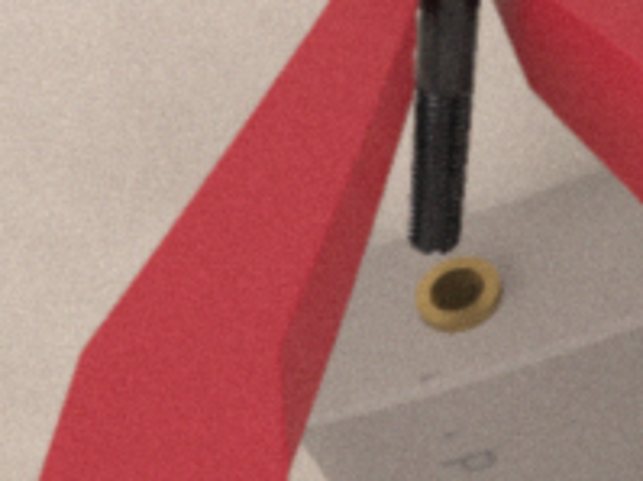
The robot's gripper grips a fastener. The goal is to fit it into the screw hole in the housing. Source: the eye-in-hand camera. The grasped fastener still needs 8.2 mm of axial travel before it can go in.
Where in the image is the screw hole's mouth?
(456, 289)
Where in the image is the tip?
(433, 238)
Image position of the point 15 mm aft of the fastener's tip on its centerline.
(441, 131)
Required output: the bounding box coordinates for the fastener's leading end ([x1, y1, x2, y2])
[407, 220, 460, 256]
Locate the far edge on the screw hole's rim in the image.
(448, 270)
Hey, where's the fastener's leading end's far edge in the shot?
(426, 220)
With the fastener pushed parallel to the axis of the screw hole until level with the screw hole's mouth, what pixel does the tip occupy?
(453, 283)
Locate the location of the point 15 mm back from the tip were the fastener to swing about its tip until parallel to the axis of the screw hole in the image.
(392, 142)
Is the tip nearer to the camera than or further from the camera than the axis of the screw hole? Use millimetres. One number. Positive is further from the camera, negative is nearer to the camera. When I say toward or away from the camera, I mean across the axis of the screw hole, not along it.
1.0
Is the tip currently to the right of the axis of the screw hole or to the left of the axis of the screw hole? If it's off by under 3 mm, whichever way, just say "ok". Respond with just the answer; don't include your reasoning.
ok
